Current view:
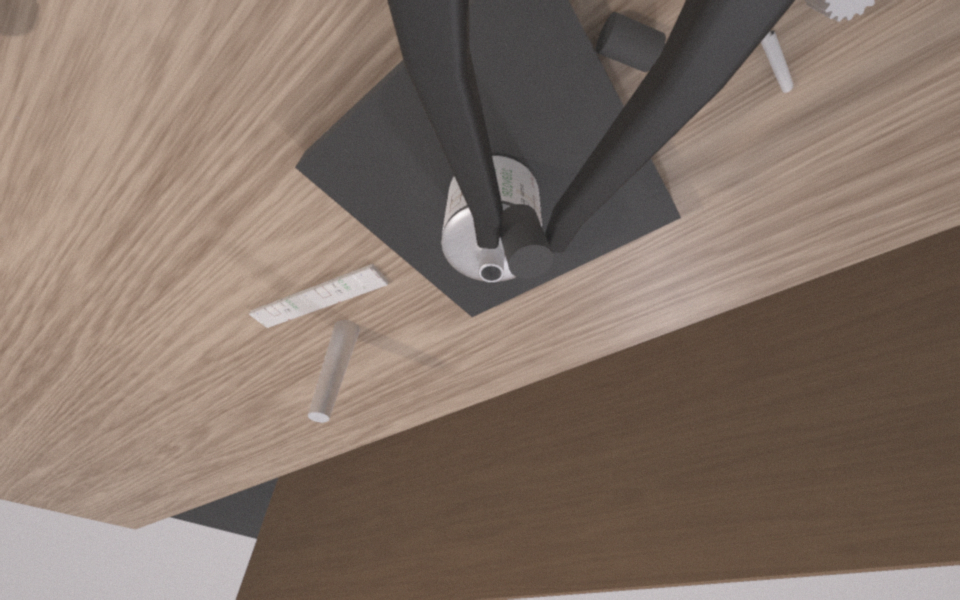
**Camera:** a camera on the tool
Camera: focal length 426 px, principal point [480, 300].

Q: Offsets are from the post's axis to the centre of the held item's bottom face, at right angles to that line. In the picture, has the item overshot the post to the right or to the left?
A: It has overshot to the right.

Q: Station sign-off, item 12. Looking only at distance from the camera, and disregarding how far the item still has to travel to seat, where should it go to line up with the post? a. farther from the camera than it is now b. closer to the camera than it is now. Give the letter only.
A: a

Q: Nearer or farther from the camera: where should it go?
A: farther

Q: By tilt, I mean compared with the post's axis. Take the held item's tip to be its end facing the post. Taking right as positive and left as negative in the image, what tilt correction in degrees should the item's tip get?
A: 10°
